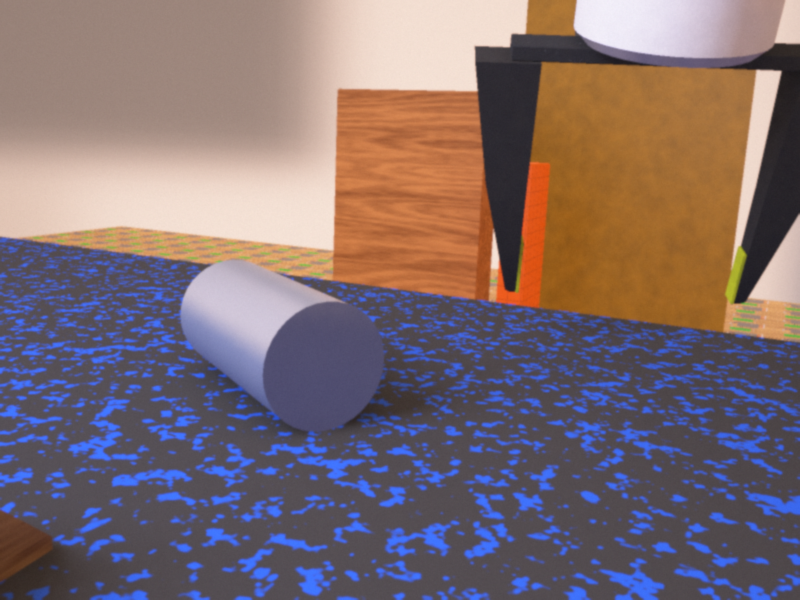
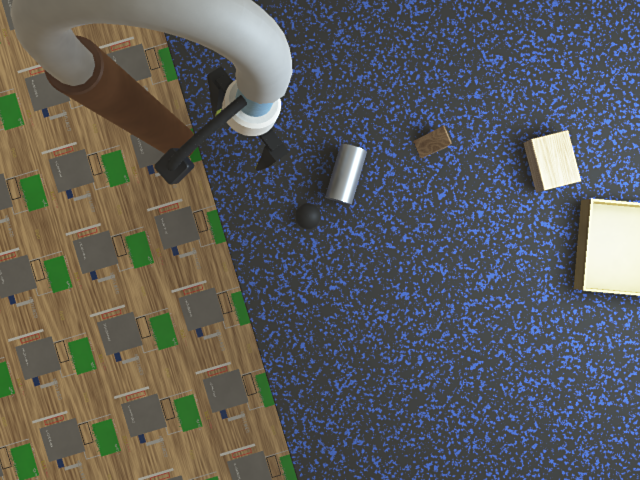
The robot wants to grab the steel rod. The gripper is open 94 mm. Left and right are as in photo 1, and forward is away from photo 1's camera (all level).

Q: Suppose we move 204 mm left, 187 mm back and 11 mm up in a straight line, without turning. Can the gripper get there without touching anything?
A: No
